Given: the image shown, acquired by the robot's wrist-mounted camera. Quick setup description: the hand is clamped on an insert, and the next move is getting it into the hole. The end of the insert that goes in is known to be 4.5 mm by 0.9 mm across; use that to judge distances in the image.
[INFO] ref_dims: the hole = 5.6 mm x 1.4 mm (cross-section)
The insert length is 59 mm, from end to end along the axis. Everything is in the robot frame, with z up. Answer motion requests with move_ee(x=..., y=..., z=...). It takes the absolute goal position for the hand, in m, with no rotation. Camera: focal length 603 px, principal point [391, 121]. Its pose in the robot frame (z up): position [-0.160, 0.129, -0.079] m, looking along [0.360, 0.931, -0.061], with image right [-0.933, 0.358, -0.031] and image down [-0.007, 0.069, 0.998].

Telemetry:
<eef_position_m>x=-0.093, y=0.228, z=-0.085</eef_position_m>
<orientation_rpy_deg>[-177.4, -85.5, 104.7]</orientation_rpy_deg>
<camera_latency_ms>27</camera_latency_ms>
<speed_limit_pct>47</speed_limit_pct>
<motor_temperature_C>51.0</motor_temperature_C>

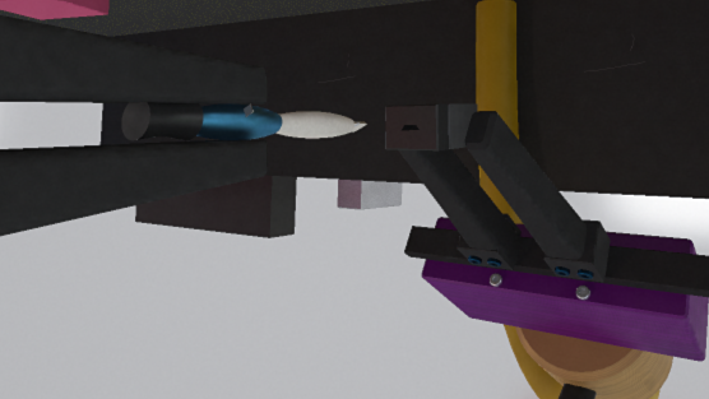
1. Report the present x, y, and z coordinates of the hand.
x=-0.093, y=0.228, z=-0.085

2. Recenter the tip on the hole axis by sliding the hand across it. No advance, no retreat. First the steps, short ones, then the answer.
Now at x=-0.093, y=0.228, z=-0.085
Move by x=-0.006, y=-0.001, z=0.001
x: -0.093 - 0.006 = -0.099
y: 0.228 - 0.001 = 0.227
z: -0.085 + 0.001 = -0.084
Answer: move_ee(x=-0.099, y=0.227, z=-0.084)
